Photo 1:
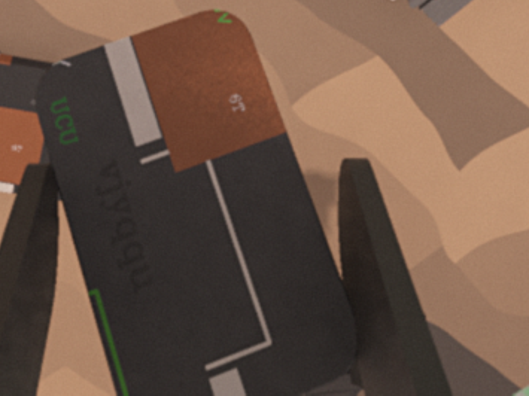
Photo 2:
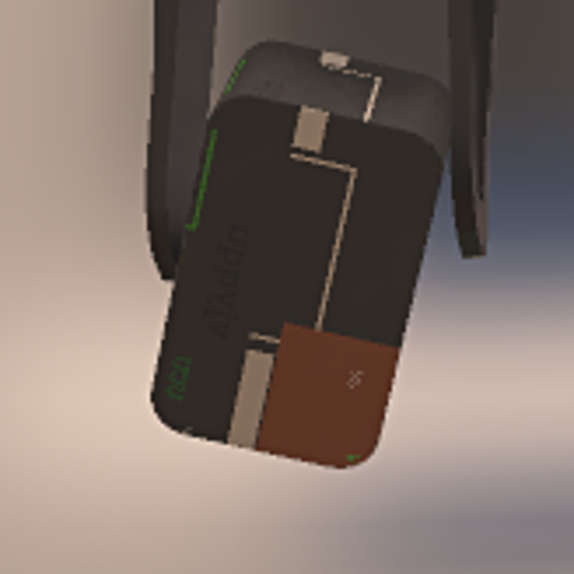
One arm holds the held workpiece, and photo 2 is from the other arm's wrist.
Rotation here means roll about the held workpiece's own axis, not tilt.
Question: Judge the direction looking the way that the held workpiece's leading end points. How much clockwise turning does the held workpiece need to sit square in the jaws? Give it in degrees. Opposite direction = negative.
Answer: 19
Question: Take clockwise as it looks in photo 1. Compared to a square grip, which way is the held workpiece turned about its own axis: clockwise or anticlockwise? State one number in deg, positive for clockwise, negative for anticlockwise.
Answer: -19
